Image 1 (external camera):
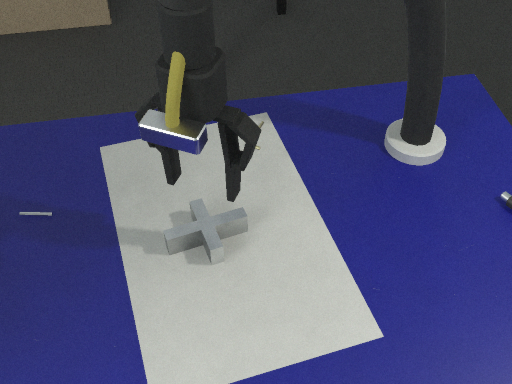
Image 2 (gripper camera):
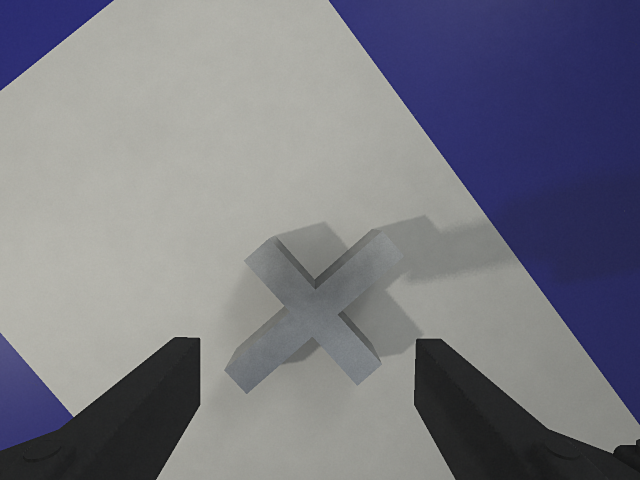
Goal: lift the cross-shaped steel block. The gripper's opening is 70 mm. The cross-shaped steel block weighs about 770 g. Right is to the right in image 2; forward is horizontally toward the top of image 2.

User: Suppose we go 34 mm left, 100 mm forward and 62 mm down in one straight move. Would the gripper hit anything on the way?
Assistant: No.
